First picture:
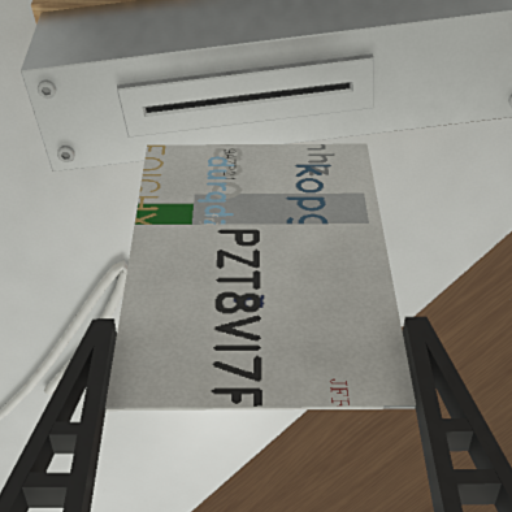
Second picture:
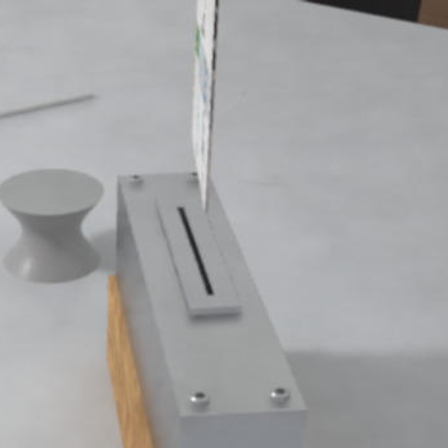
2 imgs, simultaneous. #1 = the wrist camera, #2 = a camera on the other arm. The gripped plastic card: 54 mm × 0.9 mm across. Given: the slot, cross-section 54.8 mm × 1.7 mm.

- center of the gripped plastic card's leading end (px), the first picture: (257,145)
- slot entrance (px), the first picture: (247,99)
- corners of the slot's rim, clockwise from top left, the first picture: (147,108), (348,84), (348,90), (148,114)
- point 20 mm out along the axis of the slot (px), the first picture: (250,137)
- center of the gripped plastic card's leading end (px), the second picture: (199,172)
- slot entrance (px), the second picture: (195,246)
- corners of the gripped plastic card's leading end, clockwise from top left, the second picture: (192,139), (195,139), (207,210), (204,210)
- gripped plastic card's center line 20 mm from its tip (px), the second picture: (202,98)
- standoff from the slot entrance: 23 mm
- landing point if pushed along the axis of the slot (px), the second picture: (193,249)
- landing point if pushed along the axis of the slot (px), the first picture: (253,100)
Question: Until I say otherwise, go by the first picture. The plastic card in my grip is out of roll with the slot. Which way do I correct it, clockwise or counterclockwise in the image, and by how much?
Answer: Counterclockwise, by 6°.
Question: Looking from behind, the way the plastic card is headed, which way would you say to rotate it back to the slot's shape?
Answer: Counterclockwise.
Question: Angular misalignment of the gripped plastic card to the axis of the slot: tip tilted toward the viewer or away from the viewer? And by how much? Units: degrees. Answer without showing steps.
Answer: 1 degree toward
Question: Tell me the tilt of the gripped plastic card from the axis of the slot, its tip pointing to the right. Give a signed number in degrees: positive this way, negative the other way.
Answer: 2
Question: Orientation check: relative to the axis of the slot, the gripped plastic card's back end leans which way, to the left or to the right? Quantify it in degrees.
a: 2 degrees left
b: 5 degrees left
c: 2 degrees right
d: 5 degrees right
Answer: a
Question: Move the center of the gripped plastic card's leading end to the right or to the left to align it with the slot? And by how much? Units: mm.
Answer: 1 mm left
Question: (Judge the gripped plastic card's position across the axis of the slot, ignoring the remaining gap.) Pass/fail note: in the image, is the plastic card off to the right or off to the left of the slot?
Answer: Off to the right
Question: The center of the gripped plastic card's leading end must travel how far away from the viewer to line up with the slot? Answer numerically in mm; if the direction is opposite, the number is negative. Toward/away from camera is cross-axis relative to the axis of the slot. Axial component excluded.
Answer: -1
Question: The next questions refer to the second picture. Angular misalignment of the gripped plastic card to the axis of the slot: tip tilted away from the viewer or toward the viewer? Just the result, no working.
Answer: toward
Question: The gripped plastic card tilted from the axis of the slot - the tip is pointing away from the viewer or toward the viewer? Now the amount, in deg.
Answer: 2 degrees toward
